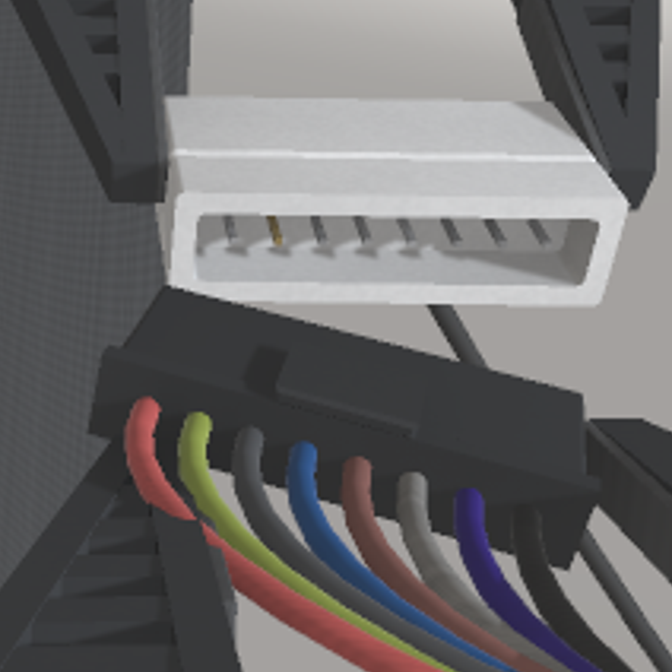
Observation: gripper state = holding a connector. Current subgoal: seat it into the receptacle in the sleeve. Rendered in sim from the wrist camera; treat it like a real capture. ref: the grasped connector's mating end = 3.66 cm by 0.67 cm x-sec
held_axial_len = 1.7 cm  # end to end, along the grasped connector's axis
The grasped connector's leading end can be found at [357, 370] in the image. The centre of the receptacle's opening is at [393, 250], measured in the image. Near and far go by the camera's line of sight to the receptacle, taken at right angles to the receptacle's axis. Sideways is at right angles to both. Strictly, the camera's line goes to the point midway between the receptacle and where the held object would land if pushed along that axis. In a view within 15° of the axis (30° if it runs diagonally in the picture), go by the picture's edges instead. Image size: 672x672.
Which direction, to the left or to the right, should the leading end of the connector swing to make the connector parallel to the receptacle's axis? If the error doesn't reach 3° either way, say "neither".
left
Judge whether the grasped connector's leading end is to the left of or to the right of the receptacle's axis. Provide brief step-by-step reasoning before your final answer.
Leading end at [357, 370], receptacle at [393, 250]
Gap along the axis ≈ 13.2 mm
Pushed straight in, it lands at [331, 294]
Its miss has a component of 73.5 px to the left
Scale that way ≈ 11.07 px/mm
Offset = 73.5 / 11.07 = 6.6 mm
=> left
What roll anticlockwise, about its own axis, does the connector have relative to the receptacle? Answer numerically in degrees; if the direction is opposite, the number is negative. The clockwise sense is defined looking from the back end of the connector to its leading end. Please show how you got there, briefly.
Across its leading end, its midline runs from [155, 316] to [572, 427]
Matched to the receptacle, that would run from [153, 336] to [579, 406]
So it's rolled about 6° clockwise
=> -6
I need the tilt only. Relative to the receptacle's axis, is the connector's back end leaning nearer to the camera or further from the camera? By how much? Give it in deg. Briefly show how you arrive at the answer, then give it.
Leading end at [357, 370]
10 mm back along its center line: [342, 420]
If it were straight, that would be at [380, 437]
The difference has a component of 24.7 px nearer to the camera
At about 9.9 px/mm, that's 24.7 / 9.9 = 2.5 mm
Its back end leans asin(2.5 / 10) = 14° that way, so its leading end points further from the camera
=> 14° nearer
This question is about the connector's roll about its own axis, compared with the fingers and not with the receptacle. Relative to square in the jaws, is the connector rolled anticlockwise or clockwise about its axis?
clockwise
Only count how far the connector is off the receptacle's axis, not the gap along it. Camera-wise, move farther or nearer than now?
Nearer
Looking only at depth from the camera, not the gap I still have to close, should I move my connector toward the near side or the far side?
Toward the near side.
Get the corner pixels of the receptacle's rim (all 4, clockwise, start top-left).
[198, 213], [601, 219], [583, 286], [191, 281]
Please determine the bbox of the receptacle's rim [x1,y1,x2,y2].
[191, 213, 601, 286]
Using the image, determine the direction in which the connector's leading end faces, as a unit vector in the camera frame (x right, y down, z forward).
[0.31, -0.45, 0.84]
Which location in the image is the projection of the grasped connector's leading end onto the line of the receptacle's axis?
[426, 324]
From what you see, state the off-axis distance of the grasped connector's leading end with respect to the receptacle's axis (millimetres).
6.9
